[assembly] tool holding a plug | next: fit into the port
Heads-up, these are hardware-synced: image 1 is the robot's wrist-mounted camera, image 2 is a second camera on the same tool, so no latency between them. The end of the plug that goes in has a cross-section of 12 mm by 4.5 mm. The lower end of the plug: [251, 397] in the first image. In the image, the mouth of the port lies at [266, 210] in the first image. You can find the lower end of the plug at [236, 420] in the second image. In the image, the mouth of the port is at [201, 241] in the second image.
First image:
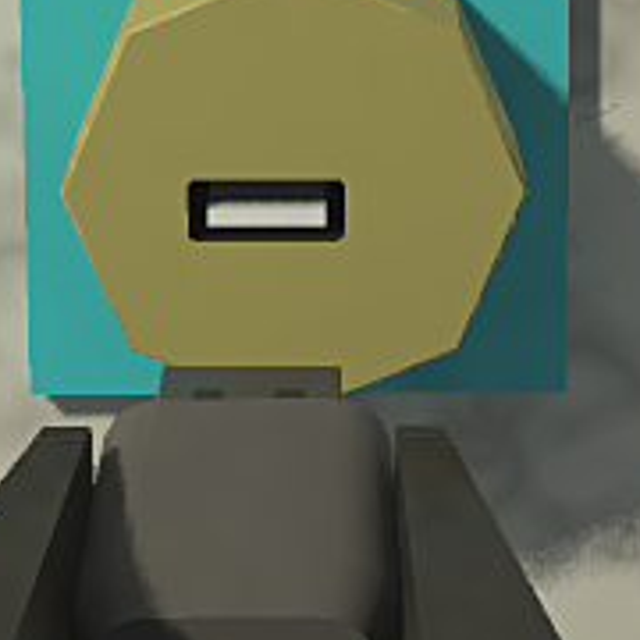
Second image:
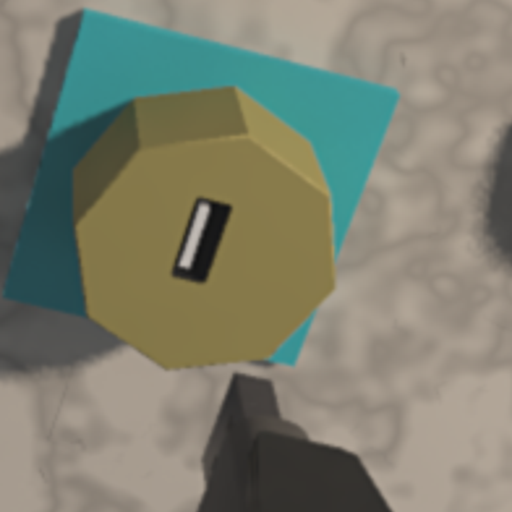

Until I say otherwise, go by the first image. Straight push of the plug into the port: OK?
Yes. It's lined up and straight, so guide it straight in.
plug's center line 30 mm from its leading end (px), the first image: [239, 581]
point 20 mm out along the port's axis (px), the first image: [261, 287]
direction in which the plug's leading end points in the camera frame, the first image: [0.02, -0.18, 0.98]
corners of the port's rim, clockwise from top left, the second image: [196, 196], [233, 205], [205, 285], [169, 276]
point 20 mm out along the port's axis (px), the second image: [215, 314]
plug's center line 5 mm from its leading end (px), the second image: [241, 447]
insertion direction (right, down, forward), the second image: [0.00, -0.40, 0.92]
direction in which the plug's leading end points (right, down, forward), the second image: [0.00, -0.40, 0.92]
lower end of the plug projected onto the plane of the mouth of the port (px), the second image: [201, 239]
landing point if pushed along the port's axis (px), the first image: [263, 210]

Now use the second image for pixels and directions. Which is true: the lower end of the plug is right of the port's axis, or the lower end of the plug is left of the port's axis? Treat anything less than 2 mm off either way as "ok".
ok
